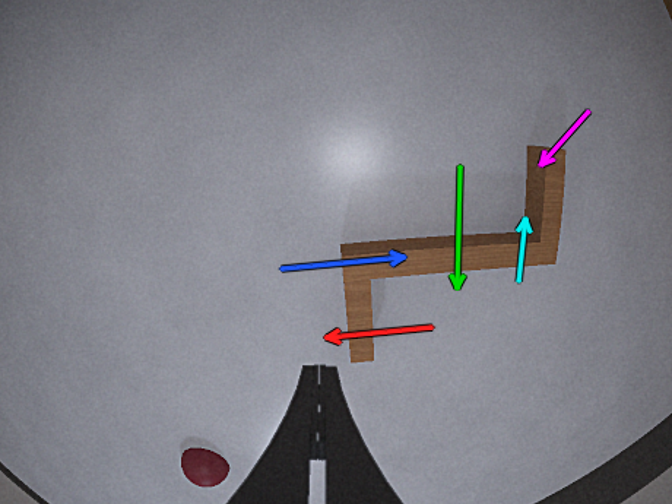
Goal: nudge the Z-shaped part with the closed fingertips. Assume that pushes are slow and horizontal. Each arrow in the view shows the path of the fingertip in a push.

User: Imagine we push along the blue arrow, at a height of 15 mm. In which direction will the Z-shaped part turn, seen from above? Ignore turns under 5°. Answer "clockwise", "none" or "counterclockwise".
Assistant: none
